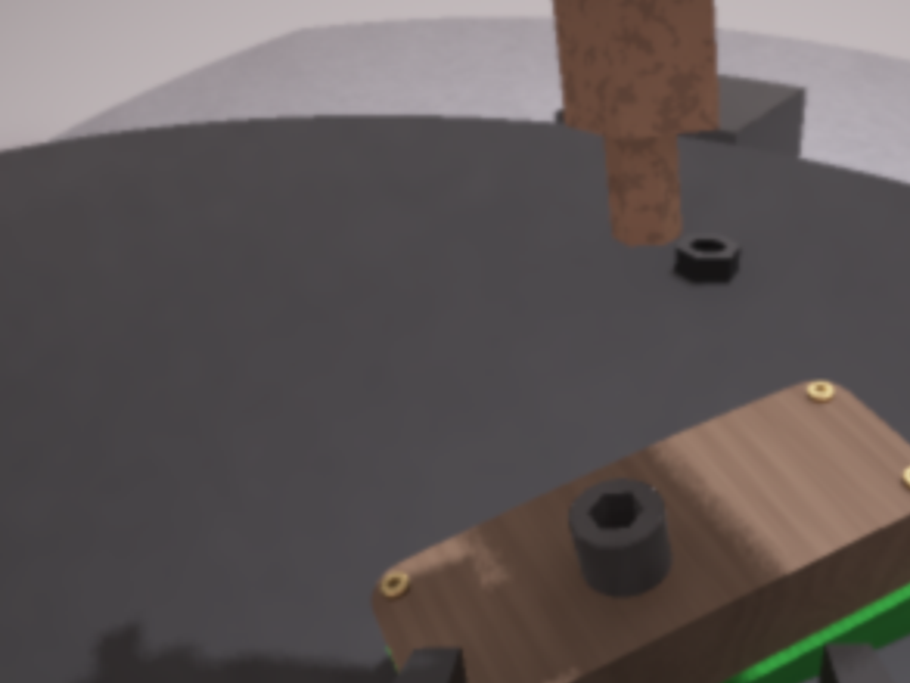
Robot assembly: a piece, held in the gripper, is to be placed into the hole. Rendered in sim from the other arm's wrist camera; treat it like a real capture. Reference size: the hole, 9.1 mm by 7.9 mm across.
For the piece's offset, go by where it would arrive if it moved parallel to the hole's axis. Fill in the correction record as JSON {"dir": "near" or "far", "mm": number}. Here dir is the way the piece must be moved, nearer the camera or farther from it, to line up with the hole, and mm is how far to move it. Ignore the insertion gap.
{"dir": "far", "mm": 4.9}
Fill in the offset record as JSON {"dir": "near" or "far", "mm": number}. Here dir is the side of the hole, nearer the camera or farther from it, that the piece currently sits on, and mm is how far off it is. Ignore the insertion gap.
{"dir": "near", "mm": 4.9}
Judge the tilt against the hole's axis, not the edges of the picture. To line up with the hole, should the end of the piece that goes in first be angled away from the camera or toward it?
away
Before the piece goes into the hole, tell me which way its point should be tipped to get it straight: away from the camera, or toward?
Away
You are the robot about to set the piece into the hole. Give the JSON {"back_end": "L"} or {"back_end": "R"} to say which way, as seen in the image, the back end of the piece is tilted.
{"back_end": "R"}
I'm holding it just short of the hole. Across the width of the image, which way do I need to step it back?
To the left.
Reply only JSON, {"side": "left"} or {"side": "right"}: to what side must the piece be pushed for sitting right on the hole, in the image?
{"side": "left"}
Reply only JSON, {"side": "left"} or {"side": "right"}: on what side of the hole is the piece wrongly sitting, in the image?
{"side": "right"}
